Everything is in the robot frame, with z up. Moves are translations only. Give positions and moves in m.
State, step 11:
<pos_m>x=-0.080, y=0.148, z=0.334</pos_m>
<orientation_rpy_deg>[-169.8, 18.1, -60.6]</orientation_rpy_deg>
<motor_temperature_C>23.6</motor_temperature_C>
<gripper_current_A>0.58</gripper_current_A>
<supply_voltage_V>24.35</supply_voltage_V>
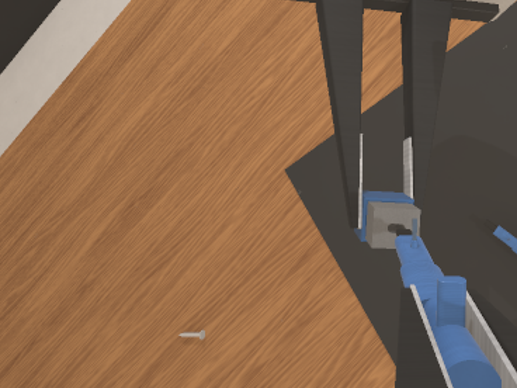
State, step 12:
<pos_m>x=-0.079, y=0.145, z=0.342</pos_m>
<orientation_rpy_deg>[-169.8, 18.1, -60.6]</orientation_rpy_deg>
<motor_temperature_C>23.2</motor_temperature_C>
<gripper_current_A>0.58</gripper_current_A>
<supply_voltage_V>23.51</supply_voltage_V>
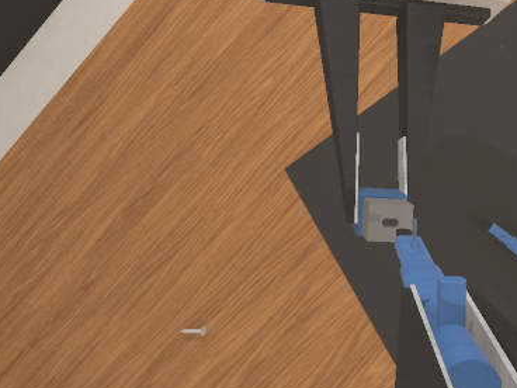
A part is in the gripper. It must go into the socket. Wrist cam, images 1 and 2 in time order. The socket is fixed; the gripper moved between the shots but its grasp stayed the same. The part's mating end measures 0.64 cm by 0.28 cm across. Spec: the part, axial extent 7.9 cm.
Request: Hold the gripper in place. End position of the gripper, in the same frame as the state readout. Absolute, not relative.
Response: x=-0.079, y=0.145, z=0.342
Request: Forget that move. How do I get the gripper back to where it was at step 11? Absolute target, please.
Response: x=-0.080, y=0.148, z=0.334
